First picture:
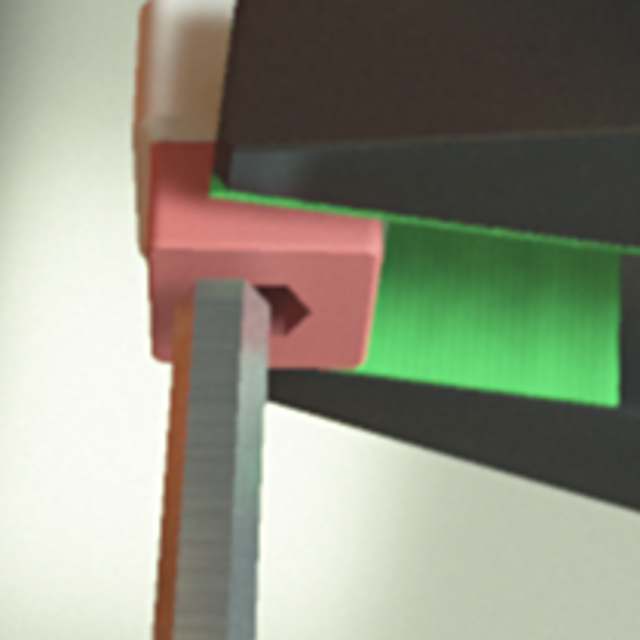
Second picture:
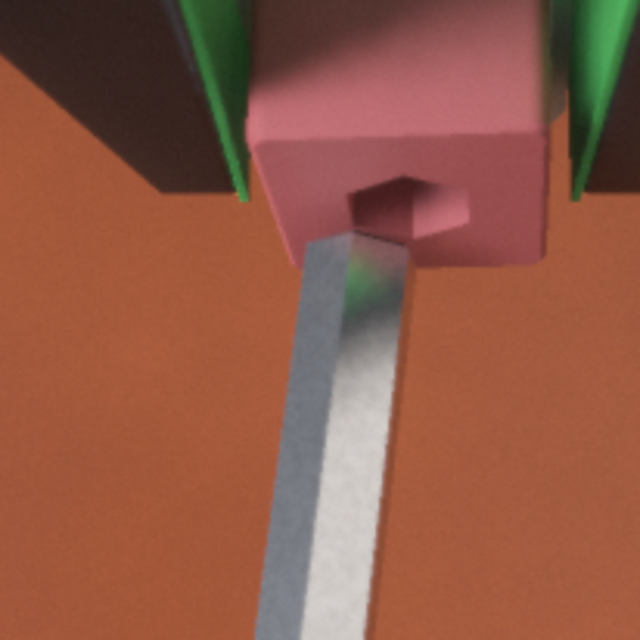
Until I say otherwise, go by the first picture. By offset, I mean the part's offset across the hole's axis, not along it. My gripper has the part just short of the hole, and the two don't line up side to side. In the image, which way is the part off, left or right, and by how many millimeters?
Left, 3 mm

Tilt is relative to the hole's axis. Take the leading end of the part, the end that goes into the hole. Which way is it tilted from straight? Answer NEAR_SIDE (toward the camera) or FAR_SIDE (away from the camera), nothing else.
FAR_SIDE

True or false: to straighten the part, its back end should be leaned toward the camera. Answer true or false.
false

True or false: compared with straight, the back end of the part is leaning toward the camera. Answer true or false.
true

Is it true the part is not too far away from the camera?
Yes

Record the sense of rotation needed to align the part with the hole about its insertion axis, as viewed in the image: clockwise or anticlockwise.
clockwise

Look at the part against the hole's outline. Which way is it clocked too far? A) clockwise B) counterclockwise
B

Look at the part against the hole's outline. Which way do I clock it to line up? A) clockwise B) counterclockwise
A
